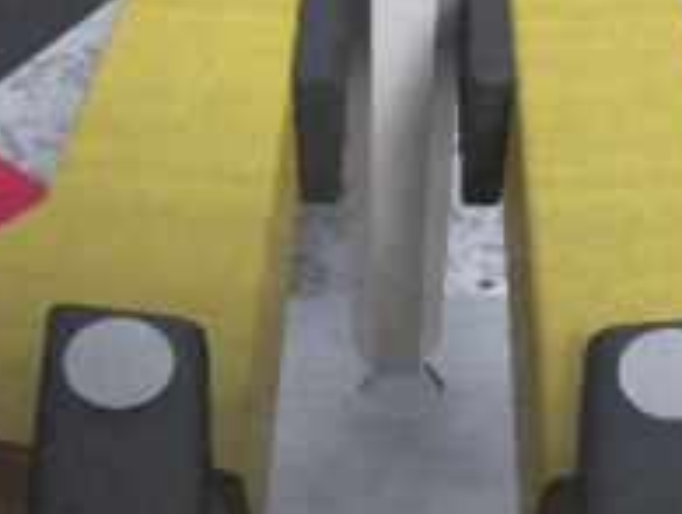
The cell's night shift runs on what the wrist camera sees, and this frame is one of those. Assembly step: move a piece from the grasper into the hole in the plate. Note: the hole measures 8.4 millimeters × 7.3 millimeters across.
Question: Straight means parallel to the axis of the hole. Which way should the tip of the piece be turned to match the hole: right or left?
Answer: Right
